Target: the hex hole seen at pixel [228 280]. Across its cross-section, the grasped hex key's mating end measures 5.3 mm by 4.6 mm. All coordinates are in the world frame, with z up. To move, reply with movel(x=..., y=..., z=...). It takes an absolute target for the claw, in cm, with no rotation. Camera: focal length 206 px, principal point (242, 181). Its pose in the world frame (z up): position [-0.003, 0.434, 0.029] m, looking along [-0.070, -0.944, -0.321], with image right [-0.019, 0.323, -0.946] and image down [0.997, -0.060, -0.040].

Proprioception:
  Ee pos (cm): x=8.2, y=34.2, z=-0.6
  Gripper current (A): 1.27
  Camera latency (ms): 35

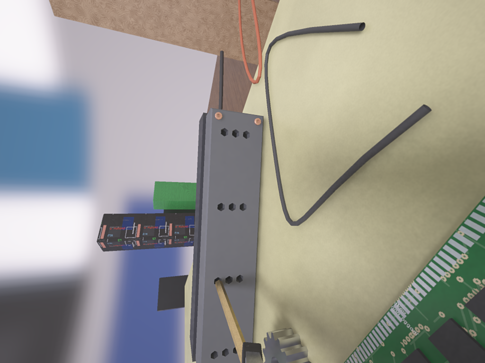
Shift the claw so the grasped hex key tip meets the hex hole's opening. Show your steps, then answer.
Now at x=8.2, y=34.2, z=-0.6
Move by x=-0.1, y=-0.1, z=-0.8
x: 8.2 - 0.1 = 8.1
y: 34.2 - 0.1 = 34.1
z: -0.6 - 0.8 = -1.4
Answer: movel(x=8.1, y=34.1, z=-1.4)
